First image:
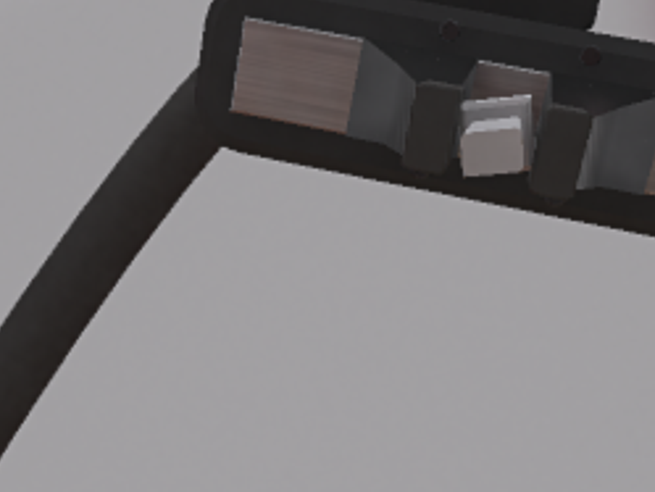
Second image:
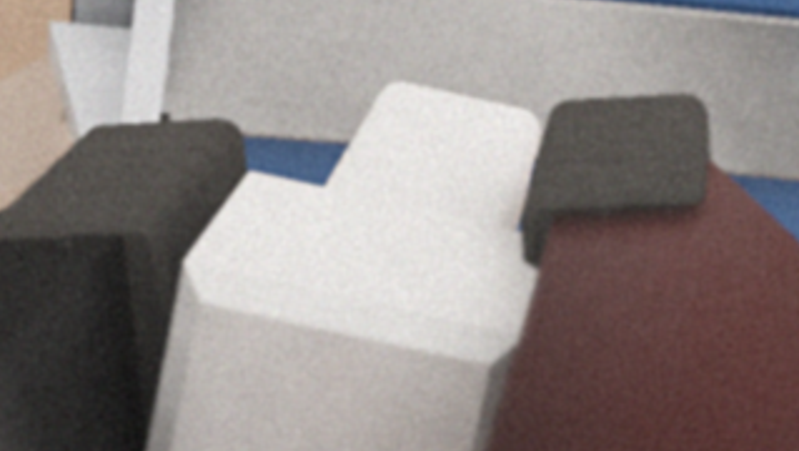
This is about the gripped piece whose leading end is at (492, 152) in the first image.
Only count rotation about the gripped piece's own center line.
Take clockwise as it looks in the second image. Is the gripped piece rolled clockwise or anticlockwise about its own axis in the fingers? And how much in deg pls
Clockwise, 16.5°
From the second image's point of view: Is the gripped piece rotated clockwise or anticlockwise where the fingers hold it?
Clockwise
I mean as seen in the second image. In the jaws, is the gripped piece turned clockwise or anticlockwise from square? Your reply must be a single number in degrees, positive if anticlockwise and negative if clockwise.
-16.5
